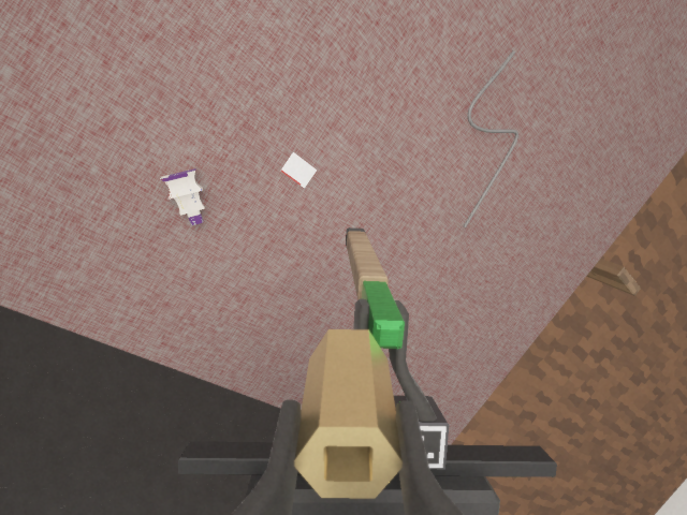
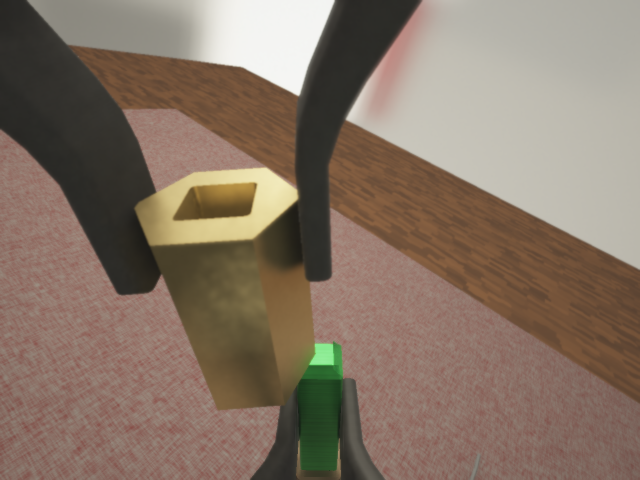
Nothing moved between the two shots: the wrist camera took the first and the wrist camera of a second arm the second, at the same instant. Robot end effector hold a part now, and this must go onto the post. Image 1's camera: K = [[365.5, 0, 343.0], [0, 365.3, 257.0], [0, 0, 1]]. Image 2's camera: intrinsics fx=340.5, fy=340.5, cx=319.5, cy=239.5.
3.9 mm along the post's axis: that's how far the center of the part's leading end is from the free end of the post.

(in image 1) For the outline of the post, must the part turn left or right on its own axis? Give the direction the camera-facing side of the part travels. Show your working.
Across its leading end, its midline runs from (311, 357) to (385, 358)
Matched to the post, that would run from (311, 356) to (384, 360)
So it's rolled about 4° left
So: Right
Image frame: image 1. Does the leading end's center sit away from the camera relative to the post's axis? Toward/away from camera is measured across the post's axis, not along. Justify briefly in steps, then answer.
Image 1: leading end at (348, 358), post at (389, 337)
Image 2: leading end at (257, 359), post at (320, 353)
Let g be the gap along the axis, d the offset away from image 1's camera, and s the offset to the right in image 1
s ≈ -13.1 mm
In image 1 it looks 1.9 mm out along the axis: 0.5 g + 0.86 d + 0.1 s = 1.9
In image 2 it looks -1.1 mm out along the axis: 0.66 g - 0.72 d + 0.2 s = -1.1
Solving: g = 3.9 mm, d = 1.5 mm
So: Yes
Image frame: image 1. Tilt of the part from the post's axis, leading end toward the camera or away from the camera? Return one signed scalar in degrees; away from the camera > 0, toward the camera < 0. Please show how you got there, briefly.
If it were straight, the part would be seen about 32° from end-on
It's seen about 36° from end-on
Its back end leans 36 - 32 = 4° away from the camera, so its leading end points toward the camera
So: -4
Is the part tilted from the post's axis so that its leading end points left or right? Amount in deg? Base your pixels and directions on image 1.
Right, 4°
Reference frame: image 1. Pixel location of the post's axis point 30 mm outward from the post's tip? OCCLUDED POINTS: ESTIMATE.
(411, 403)
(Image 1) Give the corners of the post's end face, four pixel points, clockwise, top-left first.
(377, 325), (403, 326), (400, 349), (375, 349)
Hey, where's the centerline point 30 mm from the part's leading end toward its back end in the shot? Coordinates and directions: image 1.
(348, 443)
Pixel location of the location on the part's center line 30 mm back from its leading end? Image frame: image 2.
(225, 230)
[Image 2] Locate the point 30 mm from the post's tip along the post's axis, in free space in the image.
(322, 229)
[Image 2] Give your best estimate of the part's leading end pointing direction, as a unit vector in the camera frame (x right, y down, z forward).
[0.04, 0.82, 0.58]
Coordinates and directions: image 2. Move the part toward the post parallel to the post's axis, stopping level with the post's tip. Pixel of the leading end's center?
(258, 372)
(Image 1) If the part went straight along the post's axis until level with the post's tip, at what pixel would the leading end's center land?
(347, 351)
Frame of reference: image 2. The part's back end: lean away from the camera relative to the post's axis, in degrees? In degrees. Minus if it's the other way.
-5
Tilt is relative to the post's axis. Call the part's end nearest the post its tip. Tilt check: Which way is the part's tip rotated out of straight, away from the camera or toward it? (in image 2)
The tip is rotated 5° away from the camera.
